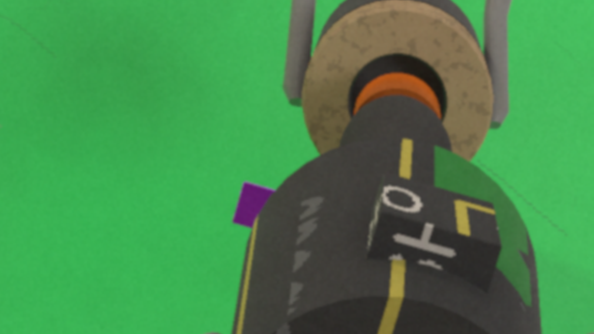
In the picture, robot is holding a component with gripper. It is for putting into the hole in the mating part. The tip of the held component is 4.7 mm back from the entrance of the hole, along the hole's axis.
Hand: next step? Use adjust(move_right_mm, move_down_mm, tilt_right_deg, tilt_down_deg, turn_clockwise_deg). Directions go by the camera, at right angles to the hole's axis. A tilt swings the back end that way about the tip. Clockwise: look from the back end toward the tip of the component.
adjust(0.0, -0.3, 0, 0, 0)
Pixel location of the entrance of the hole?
(397,102)
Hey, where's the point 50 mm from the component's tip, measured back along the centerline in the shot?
(390,269)
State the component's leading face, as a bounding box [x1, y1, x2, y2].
[356, 74, 437, 153]
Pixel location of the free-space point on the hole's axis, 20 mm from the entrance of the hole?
(396,146)
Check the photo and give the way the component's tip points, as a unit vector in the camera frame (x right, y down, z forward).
[0.01, -0.12, 0.99]
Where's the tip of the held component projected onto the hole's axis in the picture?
(397,111)
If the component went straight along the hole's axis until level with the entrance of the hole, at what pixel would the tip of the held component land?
(397,104)
